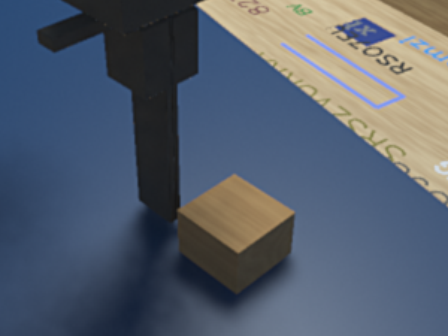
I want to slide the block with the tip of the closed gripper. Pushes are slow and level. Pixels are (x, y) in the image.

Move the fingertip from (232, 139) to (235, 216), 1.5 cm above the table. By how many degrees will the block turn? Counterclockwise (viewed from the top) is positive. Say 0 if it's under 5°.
0
